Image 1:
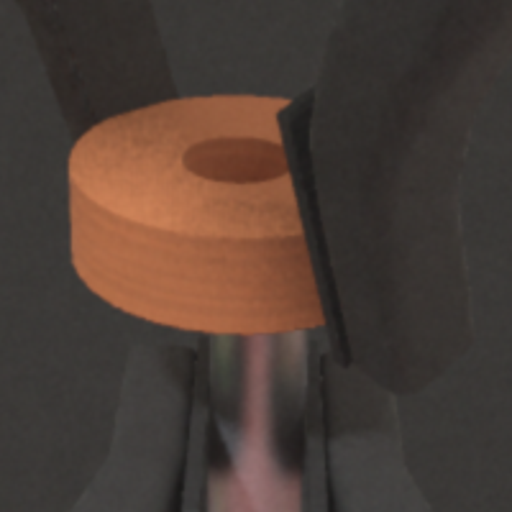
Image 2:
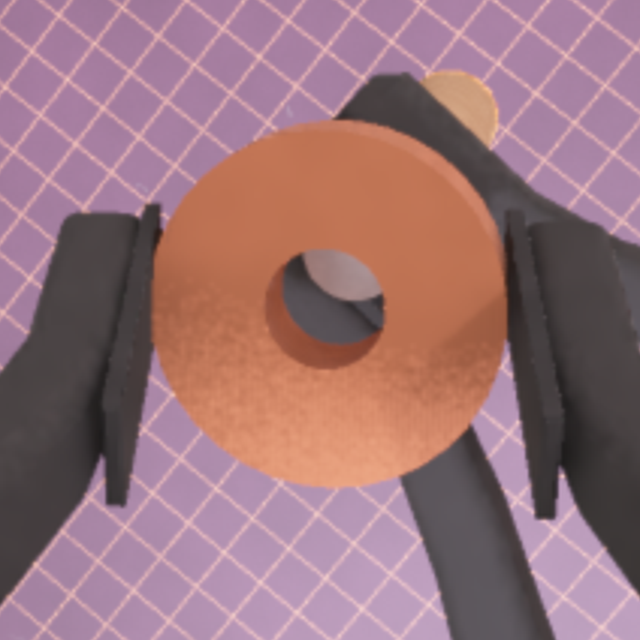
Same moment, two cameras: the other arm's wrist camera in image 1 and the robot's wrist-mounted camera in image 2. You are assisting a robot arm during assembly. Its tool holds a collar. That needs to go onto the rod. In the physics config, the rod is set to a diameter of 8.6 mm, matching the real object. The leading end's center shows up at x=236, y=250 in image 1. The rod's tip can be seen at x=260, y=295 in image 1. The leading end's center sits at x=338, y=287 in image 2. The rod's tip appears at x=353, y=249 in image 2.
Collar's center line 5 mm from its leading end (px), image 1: x=237, y=196
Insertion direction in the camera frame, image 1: [0.01, 0.91, 0.41]
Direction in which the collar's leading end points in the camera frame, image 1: [0.00, 0.91, 0.41]
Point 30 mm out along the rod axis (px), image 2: x=297, y=326
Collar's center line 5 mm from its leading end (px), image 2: x=330, y=300
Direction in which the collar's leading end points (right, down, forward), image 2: [0.19, -0.03, 0.98]
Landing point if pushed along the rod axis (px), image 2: x=346, y=276
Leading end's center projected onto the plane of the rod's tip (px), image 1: x=235, y=300

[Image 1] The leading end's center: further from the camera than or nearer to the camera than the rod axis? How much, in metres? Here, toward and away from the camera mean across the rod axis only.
0.001 m nearer

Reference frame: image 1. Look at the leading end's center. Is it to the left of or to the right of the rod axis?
Left

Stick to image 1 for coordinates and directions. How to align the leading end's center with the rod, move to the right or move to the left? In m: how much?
0.002 m right
